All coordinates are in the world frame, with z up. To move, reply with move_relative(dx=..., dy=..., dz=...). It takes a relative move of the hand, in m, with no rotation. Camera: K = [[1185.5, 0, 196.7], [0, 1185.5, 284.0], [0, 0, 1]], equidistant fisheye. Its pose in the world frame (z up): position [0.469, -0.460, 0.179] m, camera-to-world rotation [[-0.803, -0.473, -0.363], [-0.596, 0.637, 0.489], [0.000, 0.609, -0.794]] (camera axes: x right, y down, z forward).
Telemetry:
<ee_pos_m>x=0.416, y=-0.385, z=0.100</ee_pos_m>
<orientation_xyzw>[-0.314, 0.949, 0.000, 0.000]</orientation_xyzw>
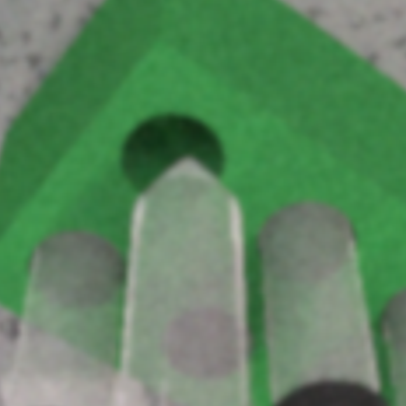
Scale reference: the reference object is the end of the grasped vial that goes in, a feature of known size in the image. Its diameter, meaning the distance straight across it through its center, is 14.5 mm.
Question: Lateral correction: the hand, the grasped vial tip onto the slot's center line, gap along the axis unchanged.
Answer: move_relative(dx=0.001, dy=0.003, dz=0.000)

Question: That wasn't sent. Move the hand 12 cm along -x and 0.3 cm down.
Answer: move_relative(dx=-0.120, dy=0.000, dz=-0.003)
